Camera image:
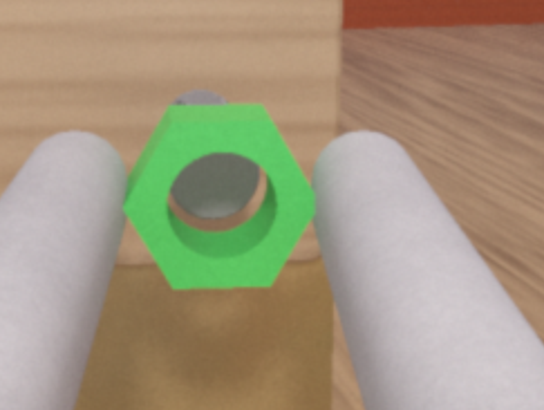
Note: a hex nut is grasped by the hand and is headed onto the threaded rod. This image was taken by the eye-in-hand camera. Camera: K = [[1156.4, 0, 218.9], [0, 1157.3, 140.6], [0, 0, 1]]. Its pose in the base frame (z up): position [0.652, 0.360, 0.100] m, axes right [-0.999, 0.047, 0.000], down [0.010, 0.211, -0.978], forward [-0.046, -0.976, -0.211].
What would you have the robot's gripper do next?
It's lined up and straight, so slide it straight on.

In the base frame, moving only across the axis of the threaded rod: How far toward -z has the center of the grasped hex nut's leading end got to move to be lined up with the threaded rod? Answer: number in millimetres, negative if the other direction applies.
0.0

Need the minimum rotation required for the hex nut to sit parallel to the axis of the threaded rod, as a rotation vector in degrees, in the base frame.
[0, 0, 0]

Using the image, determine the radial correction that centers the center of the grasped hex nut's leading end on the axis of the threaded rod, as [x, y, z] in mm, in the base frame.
[-0.1, 0.0, 0.0]

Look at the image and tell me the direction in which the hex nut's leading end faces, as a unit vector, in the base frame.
[0.03, -1.00, 0.01]

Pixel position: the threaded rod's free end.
(213, 175)

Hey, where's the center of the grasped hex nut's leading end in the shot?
(215, 182)

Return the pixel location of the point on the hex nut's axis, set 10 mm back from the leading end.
(221, 205)

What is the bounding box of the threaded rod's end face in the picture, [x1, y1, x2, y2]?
[167, 130, 259, 220]

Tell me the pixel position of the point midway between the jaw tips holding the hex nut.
(219, 193)

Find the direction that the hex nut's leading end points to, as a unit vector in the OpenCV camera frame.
[-0.08, -0.22, 0.97]

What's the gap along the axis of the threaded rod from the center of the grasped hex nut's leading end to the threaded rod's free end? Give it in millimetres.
Hard to tell when looking along the axis: roughly 0 to 12 mm. A look from the side would settle it.

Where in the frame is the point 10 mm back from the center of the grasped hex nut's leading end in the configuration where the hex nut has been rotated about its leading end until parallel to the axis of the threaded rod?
(221, 204)

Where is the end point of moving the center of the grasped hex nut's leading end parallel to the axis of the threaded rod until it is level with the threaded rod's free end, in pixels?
(213, 175)
